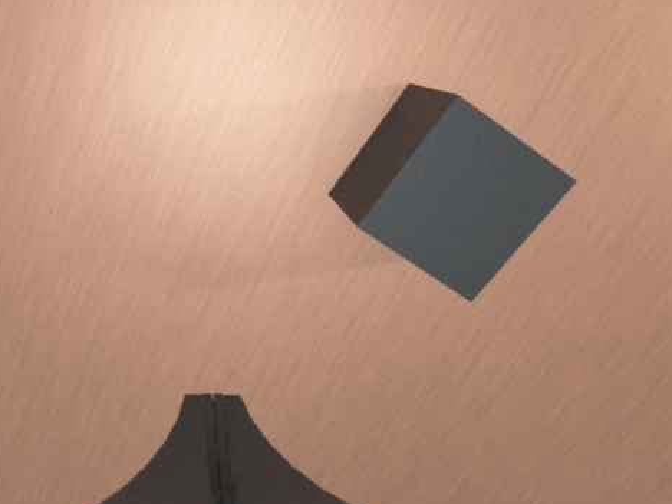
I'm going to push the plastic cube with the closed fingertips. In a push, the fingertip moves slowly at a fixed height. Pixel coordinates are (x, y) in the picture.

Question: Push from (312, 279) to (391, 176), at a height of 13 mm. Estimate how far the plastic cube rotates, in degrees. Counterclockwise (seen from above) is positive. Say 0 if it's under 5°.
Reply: -26

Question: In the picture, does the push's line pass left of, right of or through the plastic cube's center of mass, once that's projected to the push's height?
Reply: Left of it

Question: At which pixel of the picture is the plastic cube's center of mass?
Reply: (438, 188)
